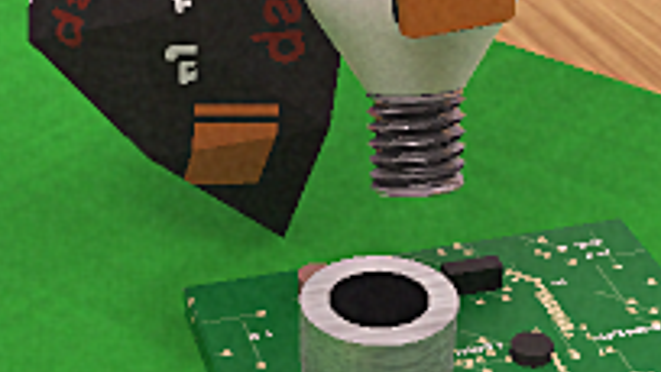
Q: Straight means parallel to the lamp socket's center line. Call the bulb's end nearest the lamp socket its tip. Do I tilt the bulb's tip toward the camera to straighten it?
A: No.
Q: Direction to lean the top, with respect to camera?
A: Toward the camera.
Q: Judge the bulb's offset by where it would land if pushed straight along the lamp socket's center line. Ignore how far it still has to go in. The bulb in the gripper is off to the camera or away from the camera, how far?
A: Away from the camera, 1.7 mm.
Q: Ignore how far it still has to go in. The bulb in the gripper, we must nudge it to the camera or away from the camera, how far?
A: To the camera, 1.7 mm.
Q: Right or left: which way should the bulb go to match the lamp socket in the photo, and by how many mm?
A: Left, 4.9 mm
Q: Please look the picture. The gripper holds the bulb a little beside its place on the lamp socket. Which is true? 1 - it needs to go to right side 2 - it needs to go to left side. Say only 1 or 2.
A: 2
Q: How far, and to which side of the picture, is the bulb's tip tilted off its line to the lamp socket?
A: 4° to the right
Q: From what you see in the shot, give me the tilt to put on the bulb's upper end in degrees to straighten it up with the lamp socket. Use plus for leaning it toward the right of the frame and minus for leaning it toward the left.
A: 4°
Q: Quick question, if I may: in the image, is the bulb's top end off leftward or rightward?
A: It is off 4° leftward.
